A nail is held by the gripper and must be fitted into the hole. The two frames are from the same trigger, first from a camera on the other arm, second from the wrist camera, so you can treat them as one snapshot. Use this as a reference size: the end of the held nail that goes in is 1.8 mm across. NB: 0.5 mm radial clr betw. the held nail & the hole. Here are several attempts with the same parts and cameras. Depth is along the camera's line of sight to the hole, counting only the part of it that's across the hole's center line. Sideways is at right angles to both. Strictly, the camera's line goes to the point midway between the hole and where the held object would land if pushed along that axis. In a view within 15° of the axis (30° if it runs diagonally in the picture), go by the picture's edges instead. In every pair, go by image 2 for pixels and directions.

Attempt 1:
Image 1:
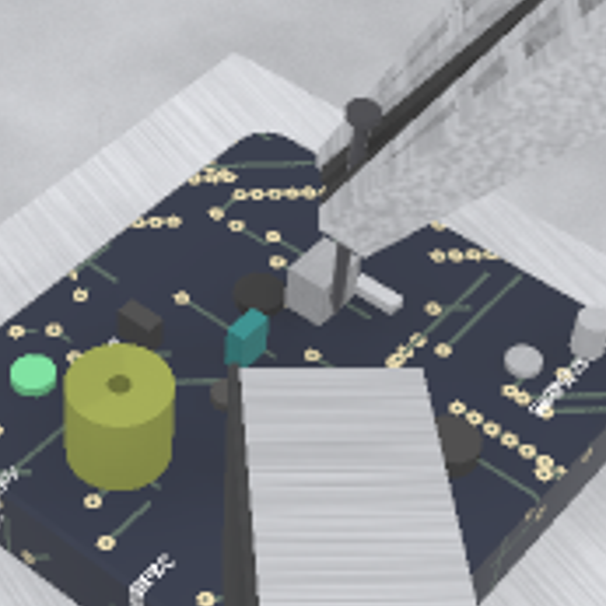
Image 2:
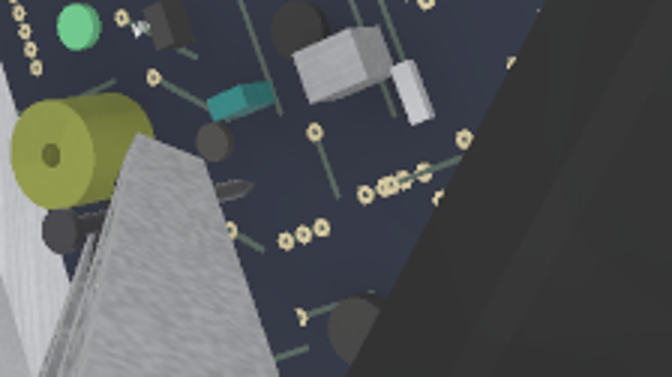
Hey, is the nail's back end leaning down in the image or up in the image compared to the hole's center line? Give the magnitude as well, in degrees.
0°
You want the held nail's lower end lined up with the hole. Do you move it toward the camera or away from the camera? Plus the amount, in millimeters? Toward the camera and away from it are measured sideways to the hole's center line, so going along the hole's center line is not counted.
27 mm away
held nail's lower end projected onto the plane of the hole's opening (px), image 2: (255, 184)

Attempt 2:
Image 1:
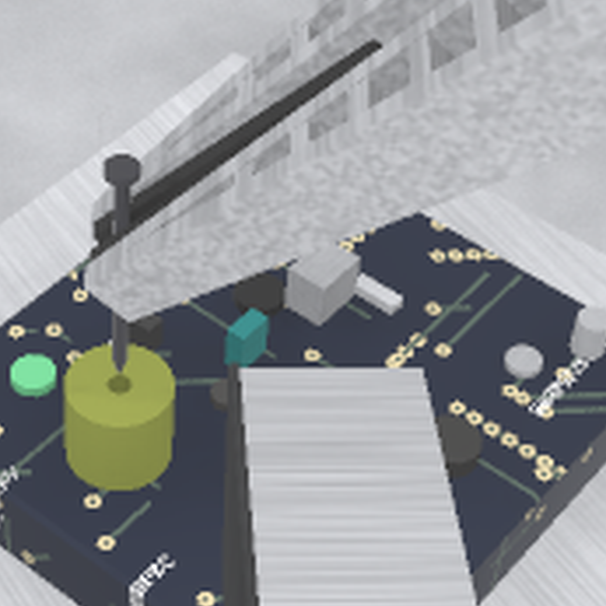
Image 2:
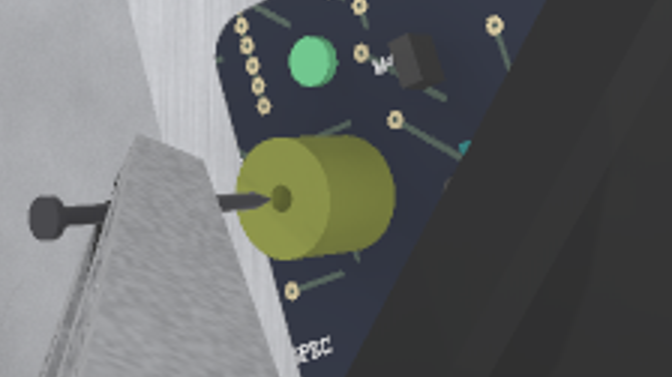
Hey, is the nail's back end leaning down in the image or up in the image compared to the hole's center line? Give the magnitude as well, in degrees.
0°
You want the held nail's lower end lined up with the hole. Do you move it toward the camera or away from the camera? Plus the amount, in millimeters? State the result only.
0 mm
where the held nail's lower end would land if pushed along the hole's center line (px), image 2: (281, 198)

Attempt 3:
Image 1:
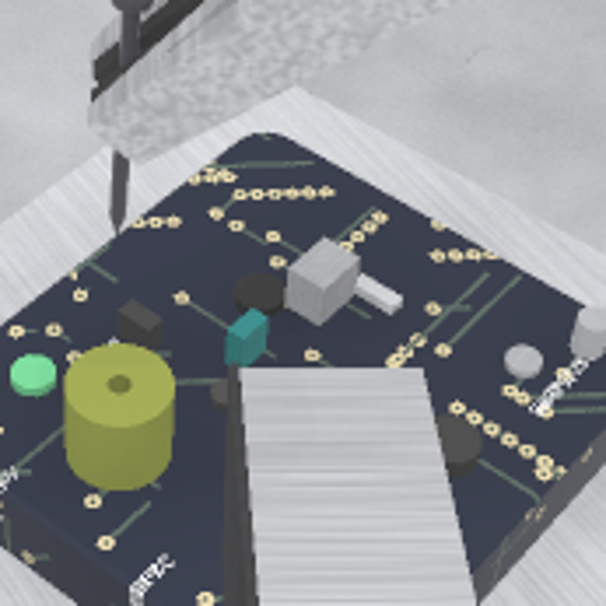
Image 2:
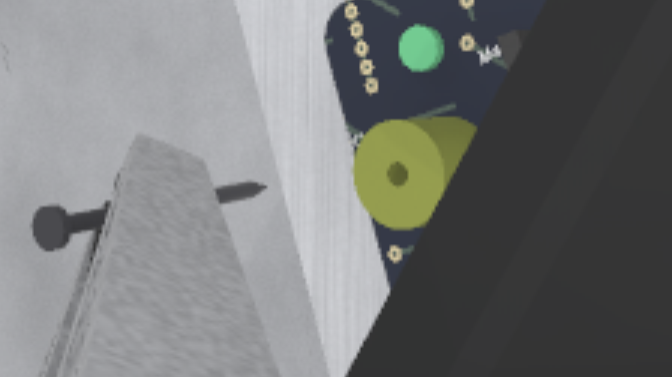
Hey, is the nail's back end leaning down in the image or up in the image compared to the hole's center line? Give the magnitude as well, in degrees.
3° down
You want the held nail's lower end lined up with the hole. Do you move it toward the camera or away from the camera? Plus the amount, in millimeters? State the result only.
0 mm
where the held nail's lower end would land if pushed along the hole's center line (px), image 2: (394, 171)

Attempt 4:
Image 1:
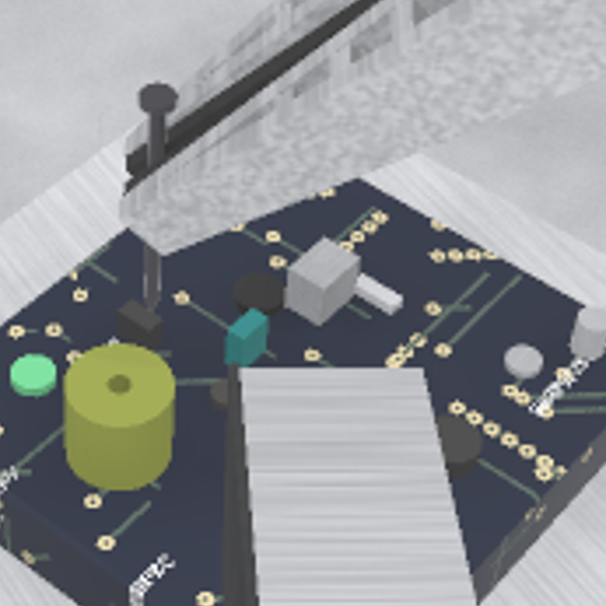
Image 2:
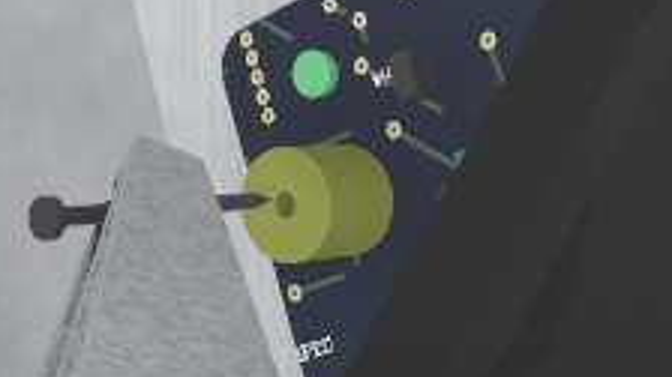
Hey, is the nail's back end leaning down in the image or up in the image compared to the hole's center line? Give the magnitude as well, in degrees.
0°
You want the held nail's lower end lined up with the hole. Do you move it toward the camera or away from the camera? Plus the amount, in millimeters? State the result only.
5 mm away
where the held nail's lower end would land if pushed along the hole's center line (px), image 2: (319, 195)

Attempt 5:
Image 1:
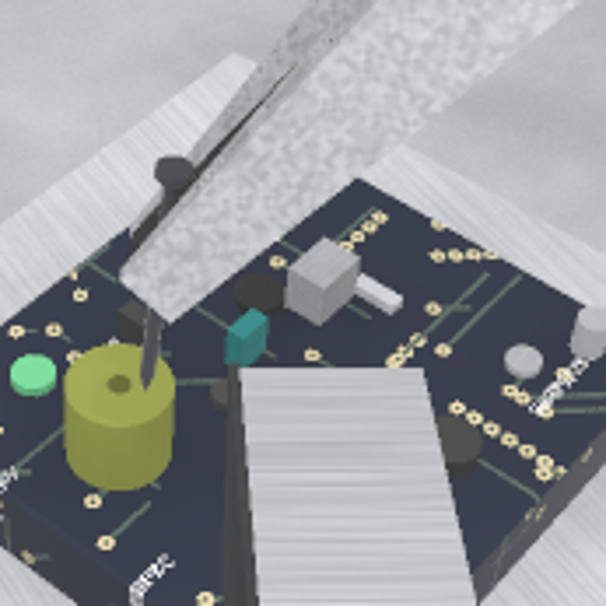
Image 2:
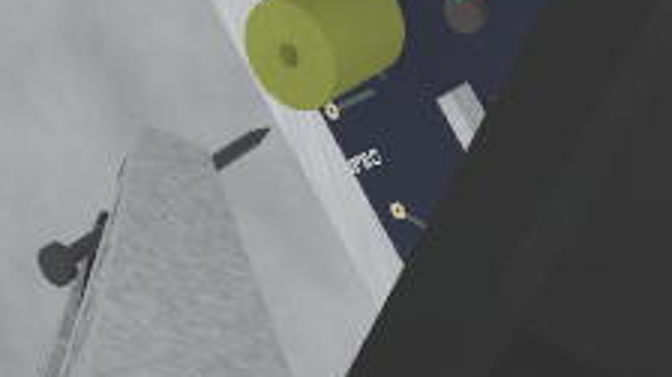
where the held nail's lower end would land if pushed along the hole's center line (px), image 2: (302, 108)
